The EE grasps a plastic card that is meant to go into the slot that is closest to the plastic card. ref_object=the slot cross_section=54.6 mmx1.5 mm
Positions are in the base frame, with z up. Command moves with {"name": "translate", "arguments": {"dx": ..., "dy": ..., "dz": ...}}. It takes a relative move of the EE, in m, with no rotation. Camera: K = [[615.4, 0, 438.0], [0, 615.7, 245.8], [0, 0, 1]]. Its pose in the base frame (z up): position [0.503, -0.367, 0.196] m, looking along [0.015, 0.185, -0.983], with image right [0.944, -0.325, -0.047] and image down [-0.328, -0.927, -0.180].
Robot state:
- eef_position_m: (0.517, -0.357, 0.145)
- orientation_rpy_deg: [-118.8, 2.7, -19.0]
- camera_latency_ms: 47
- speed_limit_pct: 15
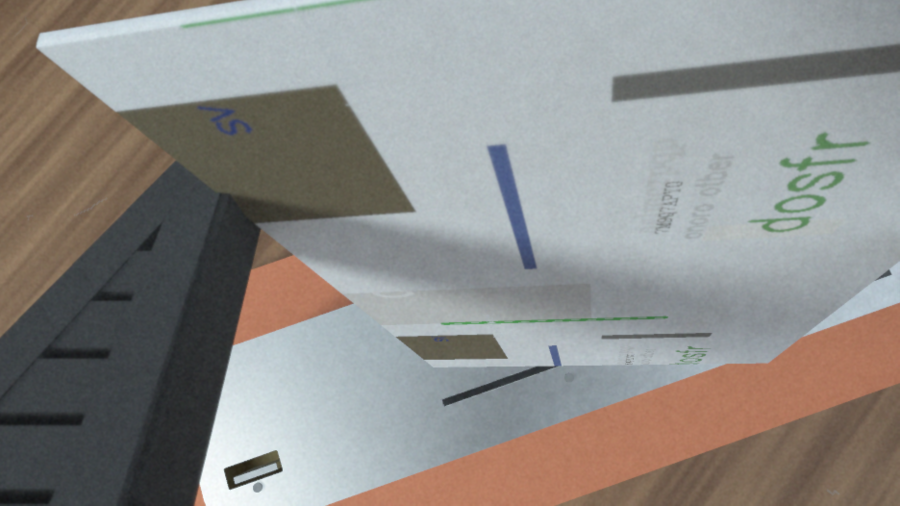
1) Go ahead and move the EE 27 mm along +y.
{"name": "translate", "arguments": {"dx": 0.000, "dy": 0.027, "dz": 0.000}}
